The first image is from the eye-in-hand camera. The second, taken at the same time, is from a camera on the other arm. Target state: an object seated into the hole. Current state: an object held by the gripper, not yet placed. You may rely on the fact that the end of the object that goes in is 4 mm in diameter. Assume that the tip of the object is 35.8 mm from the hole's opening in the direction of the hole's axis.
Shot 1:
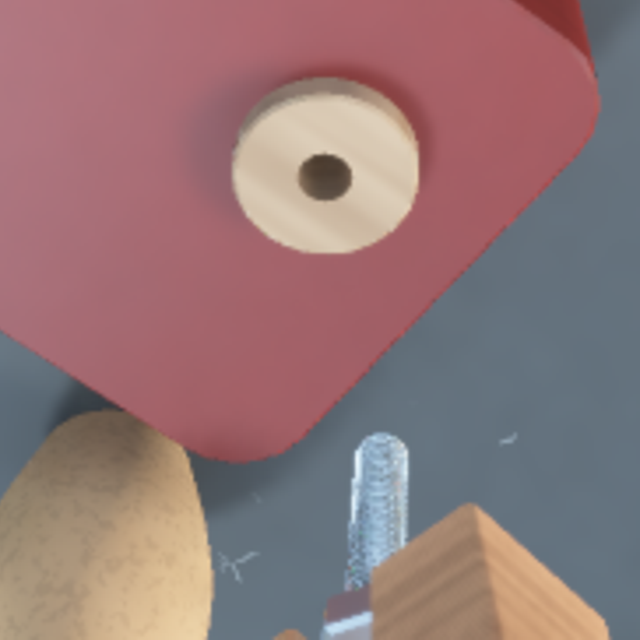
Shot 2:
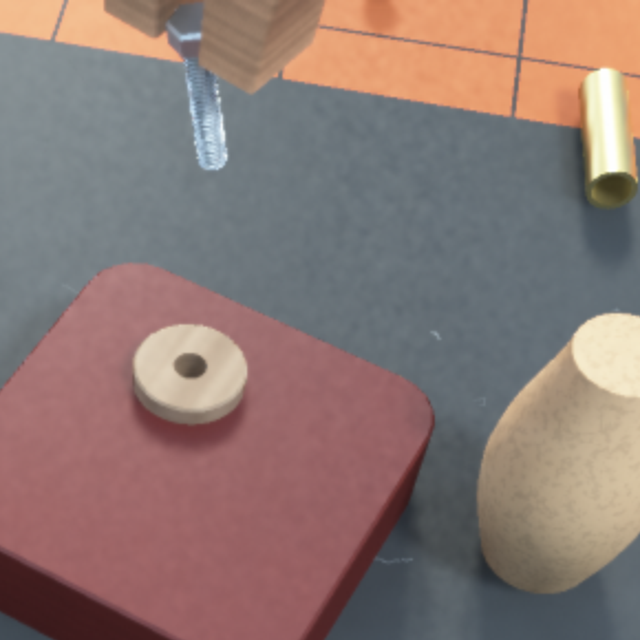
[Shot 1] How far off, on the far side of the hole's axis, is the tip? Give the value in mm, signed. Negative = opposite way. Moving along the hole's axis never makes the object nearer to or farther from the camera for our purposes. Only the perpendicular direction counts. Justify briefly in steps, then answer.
Shot 1: tip at (382, 456), hole at (325, 177)
Shot 2: tip at (212, 160), hole at (190, 365)
Let g be the gap along the axis, d the offset away from shot 1's camera, and s the offset to the right in shot 1
s ≈ 5.5 mm
In shot 1 it looks 20.3 mm out along the axis: 0.54 g + 0.84 d - 0.02 s = 20.3
In shot 2 it looks -0.1 mm across the axis (right is positive): 0.98 d - 0.22 s = -0.1
Solving: g = 36.0 mm, d = 1.1 mm
Answer: 1.1
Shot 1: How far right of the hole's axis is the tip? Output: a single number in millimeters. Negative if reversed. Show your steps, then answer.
Tip at (382, 456), hole at (325, 177)
Gap along the axis ≈ 35.8 mm
Pushed straight in, it lands at (382, 189)
Its miss has a component of 57.7 px right
Scale that way ≈ 10.53 px/mm
Offset = 57.7 / 10.53 = 5.5 mm
Answer: 5.5
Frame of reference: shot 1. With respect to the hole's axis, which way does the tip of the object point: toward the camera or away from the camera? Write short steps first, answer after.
Tip at (382, 456)
10 mm back along its center line: (377, 532)
If it were straight, that would be at (382, 556)
The difference has a component of 21.6 px toward the camera
At about 11.22 px/mm, that's 21.6 / 11.22 = 1.9 mm
Its tail end leans asin(1.9 / 10) = 11° that way, so its tip points away from the camera
Answer: away
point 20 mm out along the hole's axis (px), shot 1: (317, 310)
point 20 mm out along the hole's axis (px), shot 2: (200, 273)
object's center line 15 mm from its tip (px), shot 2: (201, 75)
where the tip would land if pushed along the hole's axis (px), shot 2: (192, 338)
